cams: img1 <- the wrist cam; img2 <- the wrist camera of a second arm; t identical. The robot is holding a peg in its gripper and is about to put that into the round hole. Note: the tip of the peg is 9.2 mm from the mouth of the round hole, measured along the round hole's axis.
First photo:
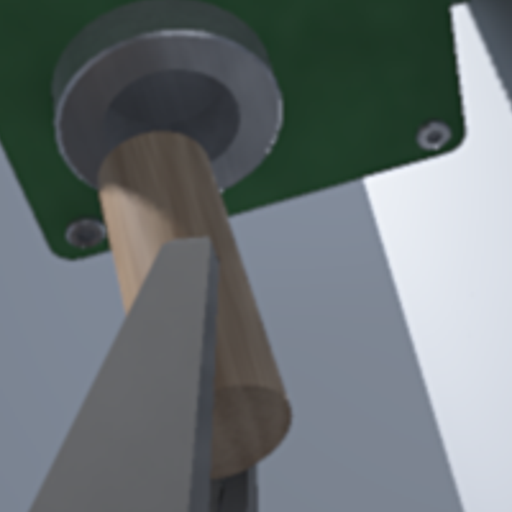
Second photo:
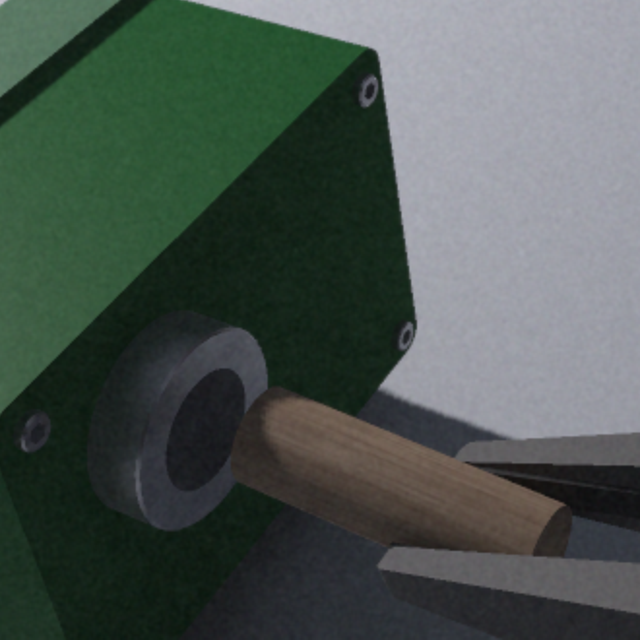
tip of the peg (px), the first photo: (155,175)
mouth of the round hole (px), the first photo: (173,123)
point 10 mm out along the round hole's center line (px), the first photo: (183,172)
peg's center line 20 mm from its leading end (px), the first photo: (185,286)
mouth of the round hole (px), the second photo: (206,429)
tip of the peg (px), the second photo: (260,434)
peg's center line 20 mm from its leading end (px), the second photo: (395,492)
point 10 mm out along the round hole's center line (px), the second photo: (269,454)
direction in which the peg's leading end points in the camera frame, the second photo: [-0.88, -0.29, 0.38]
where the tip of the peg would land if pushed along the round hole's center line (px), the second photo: (202,412)
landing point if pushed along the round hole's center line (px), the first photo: (147,130)
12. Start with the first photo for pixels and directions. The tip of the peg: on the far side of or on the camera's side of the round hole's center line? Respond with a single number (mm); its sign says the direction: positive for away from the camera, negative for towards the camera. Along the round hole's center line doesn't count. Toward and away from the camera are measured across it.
0.3
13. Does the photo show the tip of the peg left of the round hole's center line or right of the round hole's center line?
left
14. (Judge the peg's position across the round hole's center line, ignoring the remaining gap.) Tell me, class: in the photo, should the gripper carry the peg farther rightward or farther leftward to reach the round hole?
It should carry it farther rightward.
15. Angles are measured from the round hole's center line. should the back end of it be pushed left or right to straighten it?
left
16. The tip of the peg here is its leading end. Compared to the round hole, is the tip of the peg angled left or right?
Left.
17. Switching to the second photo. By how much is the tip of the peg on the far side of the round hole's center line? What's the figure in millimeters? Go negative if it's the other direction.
-2.7
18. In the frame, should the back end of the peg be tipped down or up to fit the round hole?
up
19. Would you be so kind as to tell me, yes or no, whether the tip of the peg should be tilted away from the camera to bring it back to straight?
Yes
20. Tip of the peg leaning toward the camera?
Yes
